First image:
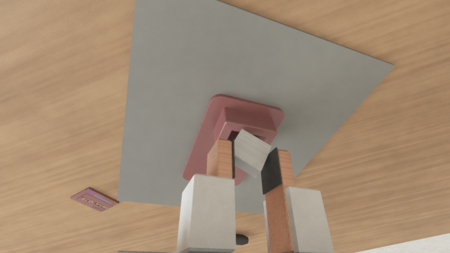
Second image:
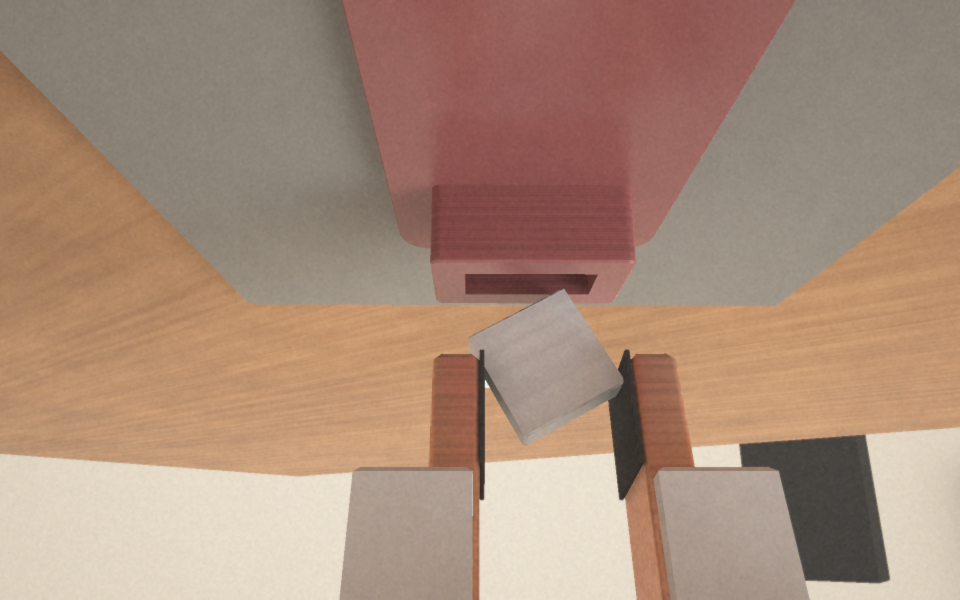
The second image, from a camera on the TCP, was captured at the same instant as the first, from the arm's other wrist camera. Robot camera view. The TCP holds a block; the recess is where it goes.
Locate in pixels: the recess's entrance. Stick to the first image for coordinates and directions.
[246, 140]
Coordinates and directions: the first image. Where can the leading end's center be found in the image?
[254, 140]
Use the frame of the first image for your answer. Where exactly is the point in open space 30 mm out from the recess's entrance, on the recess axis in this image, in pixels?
[254, 180]
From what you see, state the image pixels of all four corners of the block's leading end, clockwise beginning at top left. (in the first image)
[242, 128], [271, 145], [266, 153], [237, 136]
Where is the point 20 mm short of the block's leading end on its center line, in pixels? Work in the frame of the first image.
[242, 163]
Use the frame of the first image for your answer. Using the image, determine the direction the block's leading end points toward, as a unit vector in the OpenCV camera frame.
[0.41, -0.57, 0.71]
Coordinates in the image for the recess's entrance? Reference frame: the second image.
[529, 284]
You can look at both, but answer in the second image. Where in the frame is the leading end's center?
[515, 319]
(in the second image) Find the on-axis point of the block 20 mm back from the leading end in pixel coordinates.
[571, 411]
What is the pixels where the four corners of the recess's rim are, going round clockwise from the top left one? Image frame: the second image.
[464, 273], [598, 274], [588, 294], [465, 294]
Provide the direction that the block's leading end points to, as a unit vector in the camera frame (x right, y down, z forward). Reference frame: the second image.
[-0.48, -0.79, 0.37]
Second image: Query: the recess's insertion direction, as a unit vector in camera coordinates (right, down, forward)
[0.00, -0.95, 0.32]
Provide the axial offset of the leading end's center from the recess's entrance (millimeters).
5 mm
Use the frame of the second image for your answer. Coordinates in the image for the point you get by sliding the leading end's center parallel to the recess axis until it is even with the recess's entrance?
[514, 293]
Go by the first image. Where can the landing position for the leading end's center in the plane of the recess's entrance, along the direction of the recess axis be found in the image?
[252, 134]
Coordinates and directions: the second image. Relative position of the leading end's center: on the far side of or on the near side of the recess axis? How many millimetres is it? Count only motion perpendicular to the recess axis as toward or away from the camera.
Far side, 5 mm
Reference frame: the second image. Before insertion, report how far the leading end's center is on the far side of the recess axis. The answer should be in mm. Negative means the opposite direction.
5
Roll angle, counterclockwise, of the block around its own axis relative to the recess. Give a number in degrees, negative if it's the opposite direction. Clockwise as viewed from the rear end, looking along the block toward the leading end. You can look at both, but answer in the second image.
0.4
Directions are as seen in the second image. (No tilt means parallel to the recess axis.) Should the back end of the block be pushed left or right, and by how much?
Left, 29.1°
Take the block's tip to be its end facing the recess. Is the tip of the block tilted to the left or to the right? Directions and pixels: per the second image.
The tip is tilted to the left.
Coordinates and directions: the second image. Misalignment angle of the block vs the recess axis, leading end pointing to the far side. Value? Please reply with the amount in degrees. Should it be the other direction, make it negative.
4.8
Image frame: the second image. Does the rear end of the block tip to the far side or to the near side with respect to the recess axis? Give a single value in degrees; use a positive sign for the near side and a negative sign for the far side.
4.8
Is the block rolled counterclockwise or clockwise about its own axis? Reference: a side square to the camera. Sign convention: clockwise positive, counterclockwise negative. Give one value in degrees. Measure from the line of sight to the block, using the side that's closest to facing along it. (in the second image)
12.7
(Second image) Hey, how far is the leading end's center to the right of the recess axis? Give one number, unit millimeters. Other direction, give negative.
-3
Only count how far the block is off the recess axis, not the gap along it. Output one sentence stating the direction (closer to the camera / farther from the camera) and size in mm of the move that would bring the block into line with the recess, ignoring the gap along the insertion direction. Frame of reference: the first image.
Move it 3 mm farther from the camera.
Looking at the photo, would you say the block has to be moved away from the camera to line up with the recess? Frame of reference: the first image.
Yes
